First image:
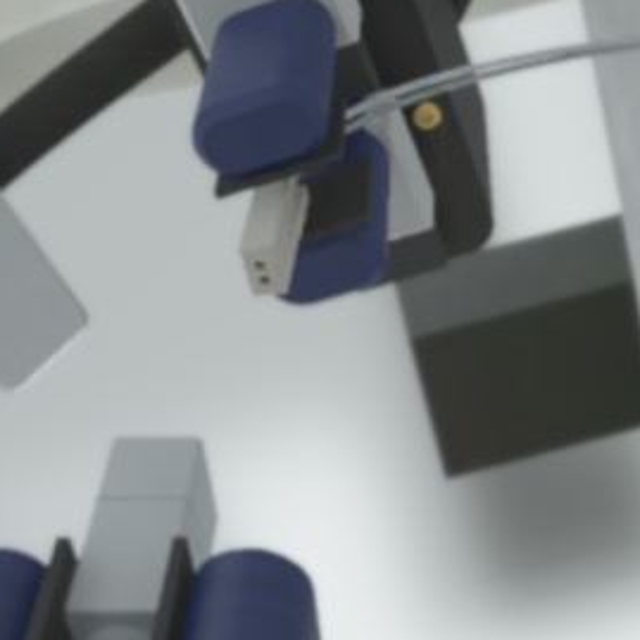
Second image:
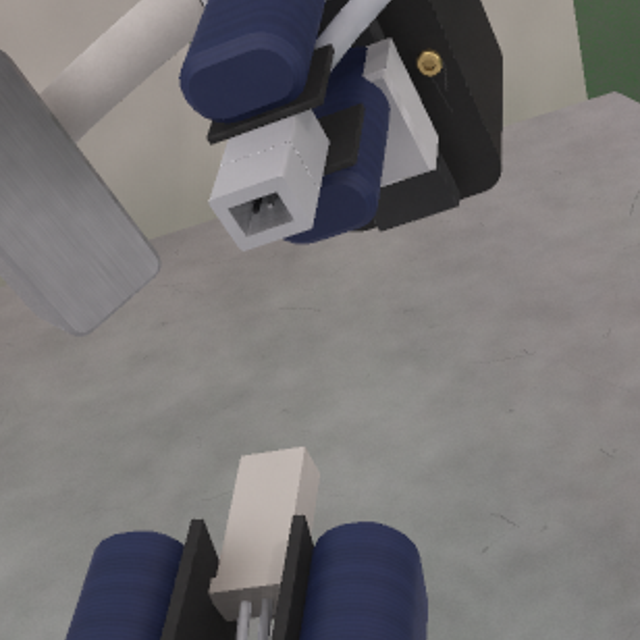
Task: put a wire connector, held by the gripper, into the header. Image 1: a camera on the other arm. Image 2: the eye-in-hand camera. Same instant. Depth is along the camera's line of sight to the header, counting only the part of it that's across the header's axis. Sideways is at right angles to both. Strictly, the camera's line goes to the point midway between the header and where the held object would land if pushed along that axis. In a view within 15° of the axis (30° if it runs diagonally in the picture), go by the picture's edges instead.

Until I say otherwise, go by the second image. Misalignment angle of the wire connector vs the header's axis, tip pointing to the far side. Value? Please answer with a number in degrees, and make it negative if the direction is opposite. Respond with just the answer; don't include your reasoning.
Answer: -2.1
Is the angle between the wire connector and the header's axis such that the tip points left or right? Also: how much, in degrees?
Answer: left, 0.6 degrees
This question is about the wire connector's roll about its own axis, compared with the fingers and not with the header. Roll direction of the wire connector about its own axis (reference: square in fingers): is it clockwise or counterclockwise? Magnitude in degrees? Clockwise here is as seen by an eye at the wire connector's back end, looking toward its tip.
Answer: counterclockwise, 9.8 degrees
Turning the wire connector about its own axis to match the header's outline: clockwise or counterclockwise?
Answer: counterclockwise
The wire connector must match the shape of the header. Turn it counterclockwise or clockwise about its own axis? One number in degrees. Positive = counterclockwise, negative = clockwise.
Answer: 8.3
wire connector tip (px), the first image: [262, 273]
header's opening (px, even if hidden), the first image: [167, 480]
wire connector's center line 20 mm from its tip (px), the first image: [281, 194]
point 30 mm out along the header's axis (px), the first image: [205, 313]
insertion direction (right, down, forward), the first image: [0.00, 0.73, -0.68]
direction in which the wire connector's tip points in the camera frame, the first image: [-0.03, 0.74, -0.67]
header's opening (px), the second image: [261, 214]
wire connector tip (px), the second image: [281, 463]
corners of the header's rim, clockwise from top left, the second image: [227, 208], [276, 191], [294, 220], [246, 236]
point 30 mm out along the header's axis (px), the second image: [228, 344]
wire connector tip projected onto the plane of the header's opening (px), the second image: [327, 215]
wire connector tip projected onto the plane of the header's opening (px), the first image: [212, 539]
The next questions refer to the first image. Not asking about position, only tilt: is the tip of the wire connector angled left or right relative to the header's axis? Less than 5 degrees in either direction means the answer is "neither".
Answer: neither
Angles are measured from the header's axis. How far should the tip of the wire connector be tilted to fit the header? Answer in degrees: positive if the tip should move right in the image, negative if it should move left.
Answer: +1.6°
